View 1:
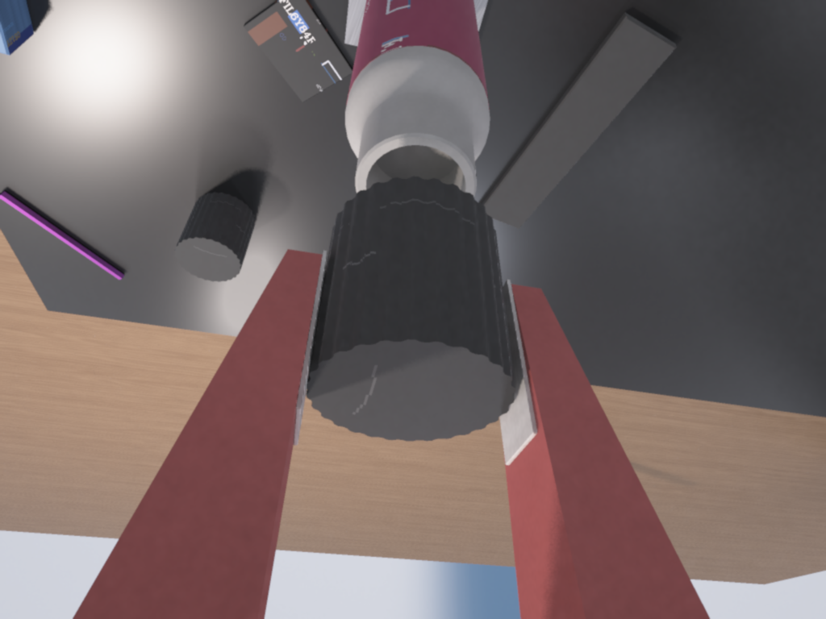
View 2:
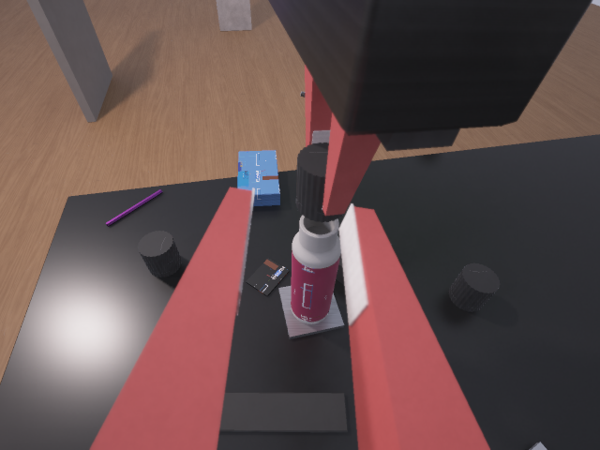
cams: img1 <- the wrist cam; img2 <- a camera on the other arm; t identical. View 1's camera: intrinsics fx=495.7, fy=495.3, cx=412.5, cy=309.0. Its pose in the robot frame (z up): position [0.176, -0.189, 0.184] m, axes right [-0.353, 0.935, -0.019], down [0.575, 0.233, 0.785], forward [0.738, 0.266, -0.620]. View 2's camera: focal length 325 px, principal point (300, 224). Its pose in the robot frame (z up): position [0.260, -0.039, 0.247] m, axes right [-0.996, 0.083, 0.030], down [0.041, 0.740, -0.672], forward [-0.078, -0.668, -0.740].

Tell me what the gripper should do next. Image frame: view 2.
It's lined up and straight, so slide it straight on.
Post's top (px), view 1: (415, 188)
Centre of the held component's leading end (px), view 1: (414, 243)
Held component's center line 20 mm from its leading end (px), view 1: (411, 337)
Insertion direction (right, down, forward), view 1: [0.02, -0.78, 0.62]
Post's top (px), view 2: (319, 222)
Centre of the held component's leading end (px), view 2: (321, 203)
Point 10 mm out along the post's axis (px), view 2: (320, 210)
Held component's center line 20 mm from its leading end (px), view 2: (324, 175)
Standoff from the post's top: 1.5 cm
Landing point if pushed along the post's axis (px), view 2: (319, 222)
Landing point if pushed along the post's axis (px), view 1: (415, 188)
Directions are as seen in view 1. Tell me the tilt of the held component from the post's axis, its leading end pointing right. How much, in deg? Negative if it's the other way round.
0
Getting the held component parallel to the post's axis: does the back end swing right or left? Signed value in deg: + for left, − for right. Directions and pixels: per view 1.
0
